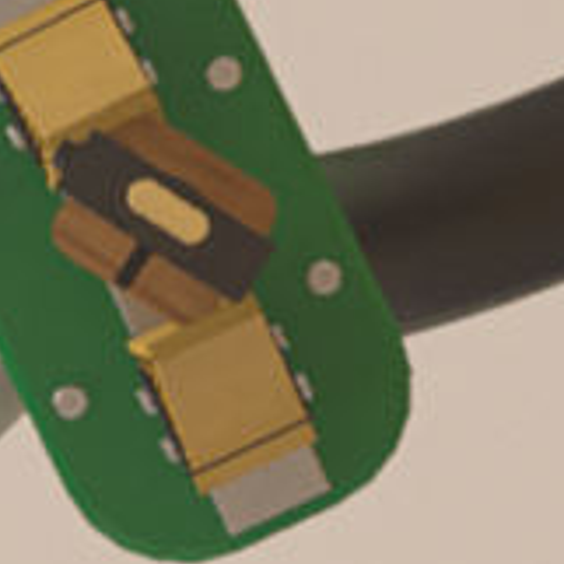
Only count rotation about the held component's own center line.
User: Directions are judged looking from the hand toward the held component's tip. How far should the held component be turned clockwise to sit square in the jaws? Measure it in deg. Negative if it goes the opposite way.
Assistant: -30.4

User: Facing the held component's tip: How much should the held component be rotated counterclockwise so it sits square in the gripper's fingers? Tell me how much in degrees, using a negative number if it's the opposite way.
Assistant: -30.4

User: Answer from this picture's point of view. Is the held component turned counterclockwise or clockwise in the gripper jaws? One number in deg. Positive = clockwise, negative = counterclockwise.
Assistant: -30.4
